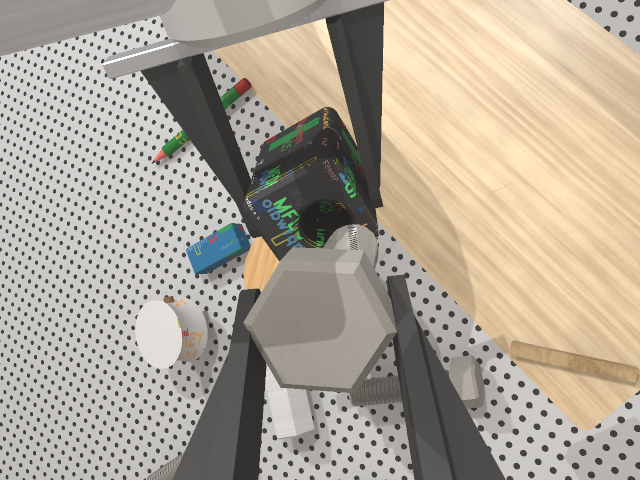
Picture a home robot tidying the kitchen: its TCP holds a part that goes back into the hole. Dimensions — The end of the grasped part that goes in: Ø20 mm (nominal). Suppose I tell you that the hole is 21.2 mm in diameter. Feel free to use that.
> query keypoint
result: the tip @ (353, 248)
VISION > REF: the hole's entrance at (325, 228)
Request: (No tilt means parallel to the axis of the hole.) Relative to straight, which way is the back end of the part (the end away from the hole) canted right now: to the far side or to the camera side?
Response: Camera side
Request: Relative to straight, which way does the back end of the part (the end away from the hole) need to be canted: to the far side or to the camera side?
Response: Far side
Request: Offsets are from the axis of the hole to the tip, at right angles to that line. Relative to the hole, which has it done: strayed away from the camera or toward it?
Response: away
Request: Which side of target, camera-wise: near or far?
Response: Far.
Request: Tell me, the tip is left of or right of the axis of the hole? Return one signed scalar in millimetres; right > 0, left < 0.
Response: 10.8
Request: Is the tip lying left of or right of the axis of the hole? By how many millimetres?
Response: right, 10.8 mm
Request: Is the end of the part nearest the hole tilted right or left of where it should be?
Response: right
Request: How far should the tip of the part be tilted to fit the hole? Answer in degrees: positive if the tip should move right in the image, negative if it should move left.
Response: -6.3°
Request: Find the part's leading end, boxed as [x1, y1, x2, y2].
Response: [330, 225, 376, 271]
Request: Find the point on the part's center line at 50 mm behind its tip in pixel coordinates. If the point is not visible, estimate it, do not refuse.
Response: (339, 281)
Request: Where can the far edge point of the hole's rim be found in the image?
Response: (325, 252)
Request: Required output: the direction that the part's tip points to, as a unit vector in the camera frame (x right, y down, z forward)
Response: [0.14, -0.17, 0.98]
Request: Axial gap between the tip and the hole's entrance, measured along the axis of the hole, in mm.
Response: 4.0 mm
